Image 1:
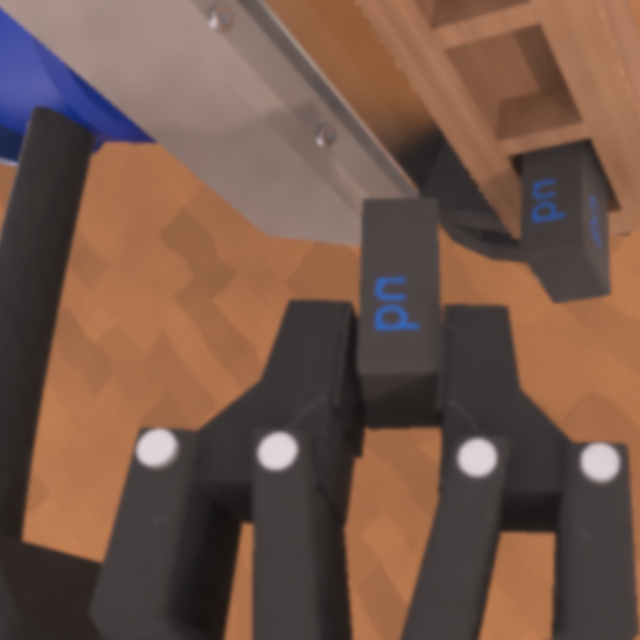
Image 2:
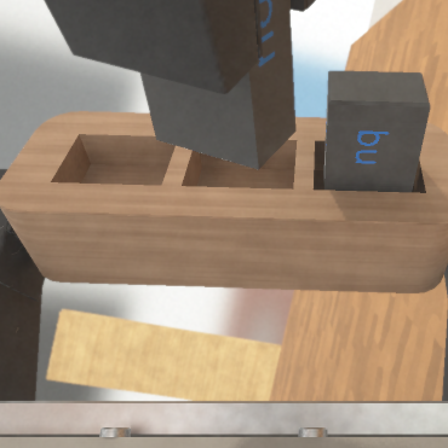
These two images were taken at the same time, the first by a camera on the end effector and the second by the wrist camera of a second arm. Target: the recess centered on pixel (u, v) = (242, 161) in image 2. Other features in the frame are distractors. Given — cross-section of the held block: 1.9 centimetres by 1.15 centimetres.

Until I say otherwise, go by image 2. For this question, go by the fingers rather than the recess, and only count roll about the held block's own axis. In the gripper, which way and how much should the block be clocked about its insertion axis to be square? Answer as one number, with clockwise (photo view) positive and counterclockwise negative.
-4°
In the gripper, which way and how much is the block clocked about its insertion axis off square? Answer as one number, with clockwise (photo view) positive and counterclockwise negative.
4°
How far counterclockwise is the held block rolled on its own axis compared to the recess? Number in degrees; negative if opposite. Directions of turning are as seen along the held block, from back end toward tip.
-25
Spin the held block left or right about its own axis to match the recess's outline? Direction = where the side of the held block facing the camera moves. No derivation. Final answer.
Right
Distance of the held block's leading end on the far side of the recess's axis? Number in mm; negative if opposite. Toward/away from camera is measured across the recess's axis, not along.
-20.1
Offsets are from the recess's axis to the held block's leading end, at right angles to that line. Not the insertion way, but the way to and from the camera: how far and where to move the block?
20.1 mm farther from the camera
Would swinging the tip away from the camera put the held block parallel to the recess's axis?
Yes
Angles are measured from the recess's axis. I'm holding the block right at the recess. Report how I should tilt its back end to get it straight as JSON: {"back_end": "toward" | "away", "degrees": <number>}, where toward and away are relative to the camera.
{"back_end": "toward", "degrees": 7}
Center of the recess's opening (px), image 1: (516, 87)
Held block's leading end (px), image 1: (402, 233)
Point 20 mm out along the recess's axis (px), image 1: (513, 185)
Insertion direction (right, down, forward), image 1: [0.03, -0.88, 0.47]
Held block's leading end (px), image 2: (227, 138)
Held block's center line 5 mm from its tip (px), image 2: (223, 111)
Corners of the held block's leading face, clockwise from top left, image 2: (162, 141), (201, 112), (291, 135), (257, 169)
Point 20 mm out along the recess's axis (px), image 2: (233, 86)
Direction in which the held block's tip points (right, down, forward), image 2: [0.02, 0.81, 0.59]
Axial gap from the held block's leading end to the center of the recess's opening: 23.5 mm
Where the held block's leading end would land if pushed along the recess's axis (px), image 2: (239, 232)
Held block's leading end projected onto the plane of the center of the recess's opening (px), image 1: (414, 122)
